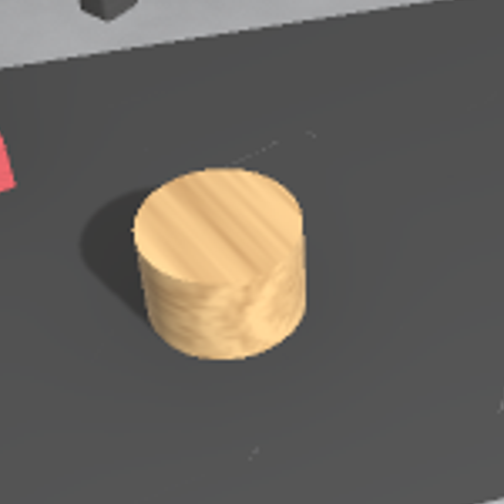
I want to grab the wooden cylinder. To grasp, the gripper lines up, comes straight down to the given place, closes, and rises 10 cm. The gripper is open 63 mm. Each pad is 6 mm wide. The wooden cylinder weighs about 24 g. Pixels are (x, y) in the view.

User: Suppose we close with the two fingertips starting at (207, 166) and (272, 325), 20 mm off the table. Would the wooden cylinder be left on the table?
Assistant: No.
